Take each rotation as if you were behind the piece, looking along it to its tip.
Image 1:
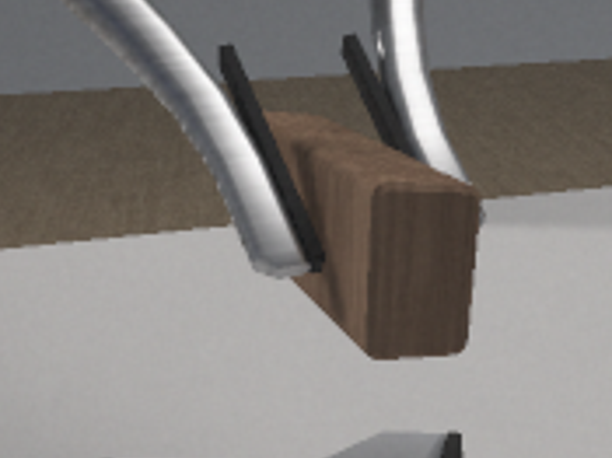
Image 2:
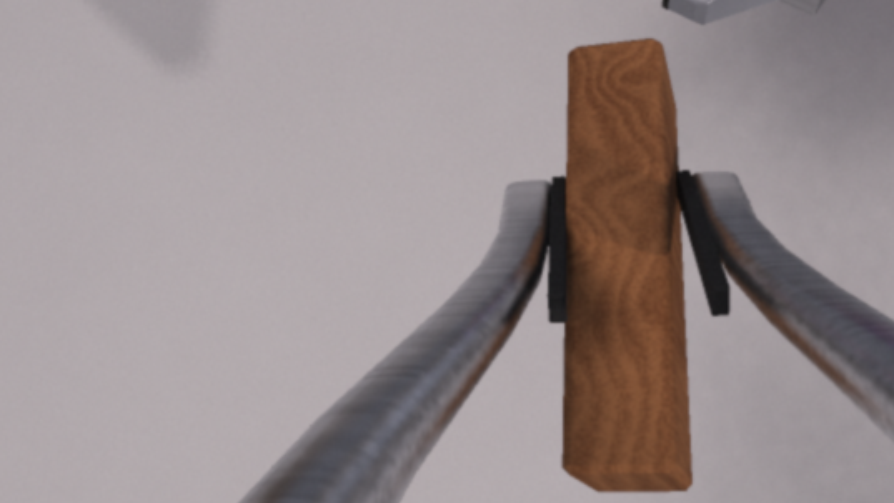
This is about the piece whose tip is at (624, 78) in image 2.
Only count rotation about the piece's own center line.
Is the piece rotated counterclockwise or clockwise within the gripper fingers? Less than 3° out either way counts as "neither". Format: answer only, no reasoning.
counterclockwise
